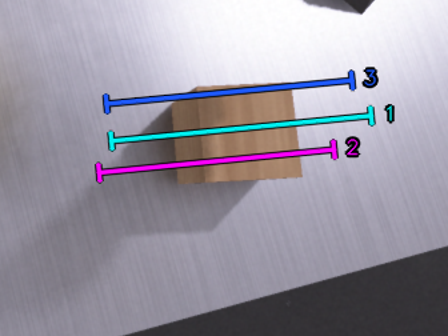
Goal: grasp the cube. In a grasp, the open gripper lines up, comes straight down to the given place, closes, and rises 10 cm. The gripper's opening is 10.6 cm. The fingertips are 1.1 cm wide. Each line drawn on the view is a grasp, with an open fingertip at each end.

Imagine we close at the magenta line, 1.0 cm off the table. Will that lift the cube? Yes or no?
Yes
